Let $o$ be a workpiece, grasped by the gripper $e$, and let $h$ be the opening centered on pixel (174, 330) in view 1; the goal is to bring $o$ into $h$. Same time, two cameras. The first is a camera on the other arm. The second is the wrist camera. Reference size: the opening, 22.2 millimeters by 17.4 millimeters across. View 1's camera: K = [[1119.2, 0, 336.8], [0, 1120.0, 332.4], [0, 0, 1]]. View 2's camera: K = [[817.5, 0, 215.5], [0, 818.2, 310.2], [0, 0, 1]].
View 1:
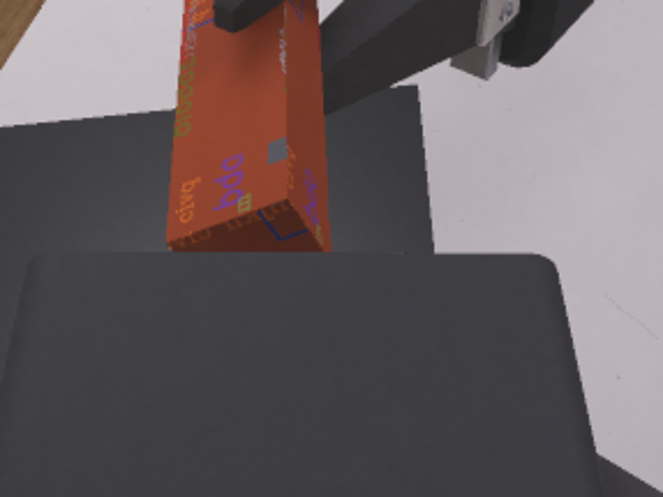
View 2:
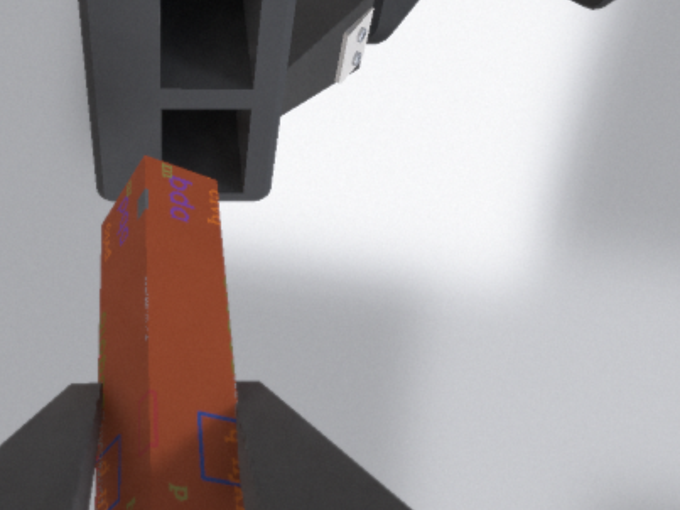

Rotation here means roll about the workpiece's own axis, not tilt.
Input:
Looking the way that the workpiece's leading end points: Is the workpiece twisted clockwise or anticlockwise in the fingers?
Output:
clockwise
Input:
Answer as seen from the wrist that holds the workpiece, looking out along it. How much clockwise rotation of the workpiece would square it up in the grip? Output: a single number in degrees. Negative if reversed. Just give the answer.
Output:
-26.3
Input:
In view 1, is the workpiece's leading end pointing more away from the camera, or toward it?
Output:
toward
